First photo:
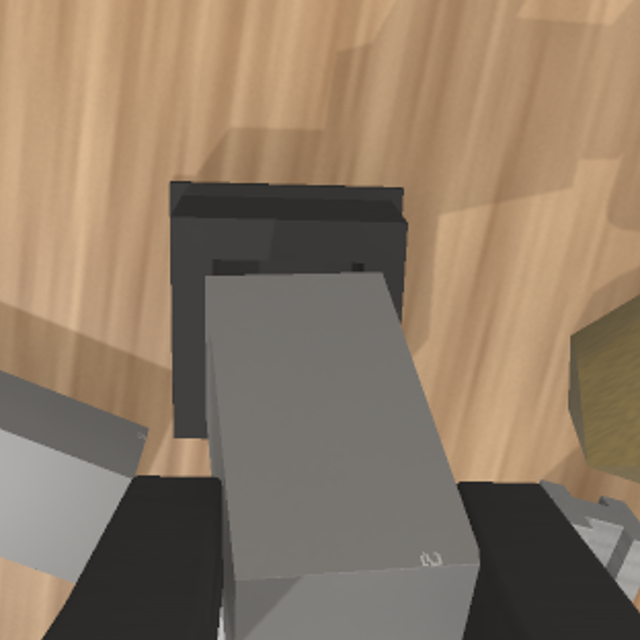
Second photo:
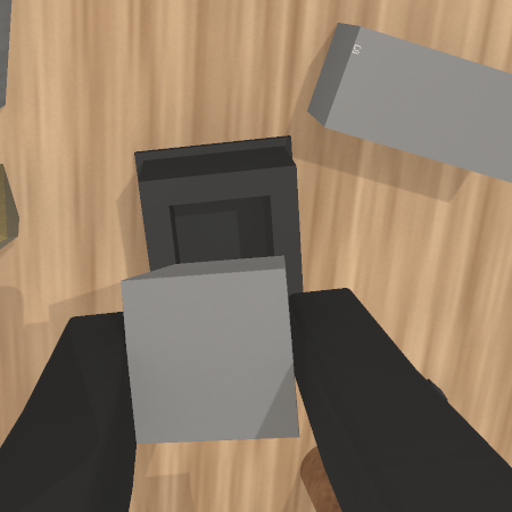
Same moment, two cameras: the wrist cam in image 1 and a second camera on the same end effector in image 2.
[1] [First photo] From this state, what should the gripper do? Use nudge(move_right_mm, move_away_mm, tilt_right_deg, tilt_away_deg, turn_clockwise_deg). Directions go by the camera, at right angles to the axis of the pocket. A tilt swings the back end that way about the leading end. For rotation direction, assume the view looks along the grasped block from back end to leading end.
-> nudge(-0.3, 5.5, -4, -21, 0)

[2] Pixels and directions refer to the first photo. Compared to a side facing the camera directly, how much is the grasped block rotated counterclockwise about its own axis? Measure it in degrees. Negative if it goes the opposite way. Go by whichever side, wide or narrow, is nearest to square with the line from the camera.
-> -12

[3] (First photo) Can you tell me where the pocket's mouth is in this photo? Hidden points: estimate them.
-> (286, 334)

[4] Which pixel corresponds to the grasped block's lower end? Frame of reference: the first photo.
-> (290, 344)

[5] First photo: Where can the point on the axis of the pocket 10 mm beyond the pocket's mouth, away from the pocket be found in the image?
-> (288, 354)

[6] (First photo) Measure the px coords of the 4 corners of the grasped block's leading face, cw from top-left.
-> (205, 275), (382, 271), (364, 404), (205, 411)

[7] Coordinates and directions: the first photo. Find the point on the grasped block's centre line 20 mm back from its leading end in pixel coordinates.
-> (311, 454)

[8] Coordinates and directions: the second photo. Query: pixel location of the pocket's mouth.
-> (224, 247)

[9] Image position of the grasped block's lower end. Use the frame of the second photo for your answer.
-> (233, 314)

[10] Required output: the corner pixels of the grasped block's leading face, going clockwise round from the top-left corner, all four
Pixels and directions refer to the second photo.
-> (175, 263), (284, 255), (293, 365), (184, 371)

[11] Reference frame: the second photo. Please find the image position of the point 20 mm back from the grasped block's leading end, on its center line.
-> (225, 328)

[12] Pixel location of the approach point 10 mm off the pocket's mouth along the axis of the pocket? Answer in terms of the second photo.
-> (226, 264)

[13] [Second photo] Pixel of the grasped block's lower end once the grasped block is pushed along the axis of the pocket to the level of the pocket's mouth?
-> (227, 269)

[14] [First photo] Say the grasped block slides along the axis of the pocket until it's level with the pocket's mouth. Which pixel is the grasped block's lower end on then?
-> (286, 299)
